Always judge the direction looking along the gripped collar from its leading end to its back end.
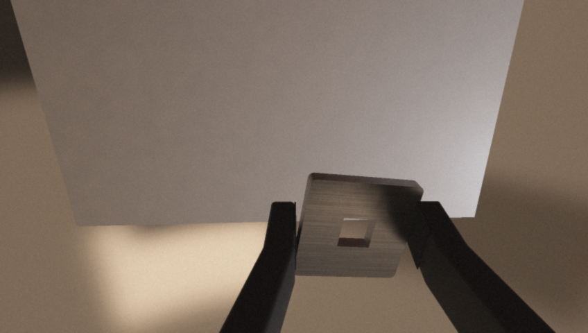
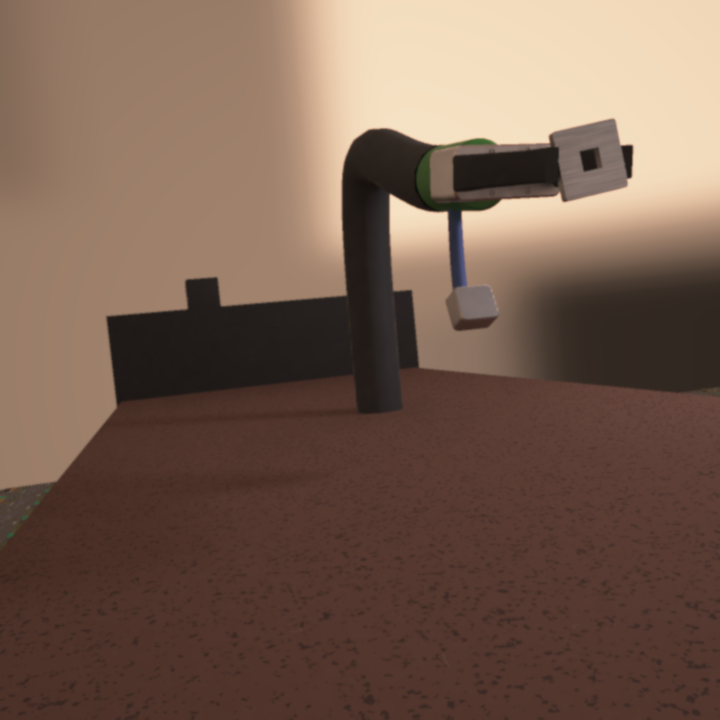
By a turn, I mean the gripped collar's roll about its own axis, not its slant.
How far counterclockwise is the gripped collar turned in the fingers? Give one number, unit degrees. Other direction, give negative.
+8.8
